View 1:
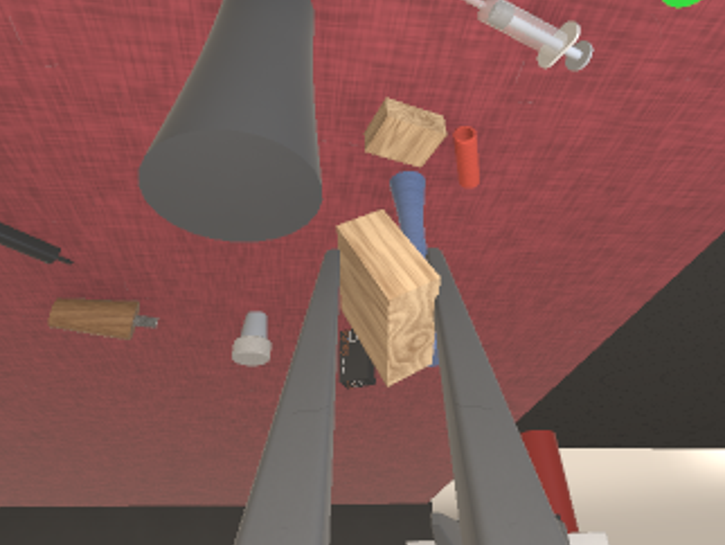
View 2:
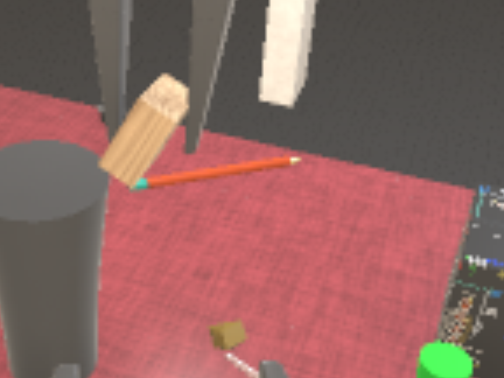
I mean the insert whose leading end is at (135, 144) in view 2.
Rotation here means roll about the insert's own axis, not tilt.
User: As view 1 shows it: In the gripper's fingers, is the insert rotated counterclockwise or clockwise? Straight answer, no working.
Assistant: counterclockwise

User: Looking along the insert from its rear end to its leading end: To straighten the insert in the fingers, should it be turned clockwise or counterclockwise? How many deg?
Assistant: clockwise, 27°

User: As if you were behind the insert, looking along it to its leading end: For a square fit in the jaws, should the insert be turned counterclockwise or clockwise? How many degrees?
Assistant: clockwise, 27°
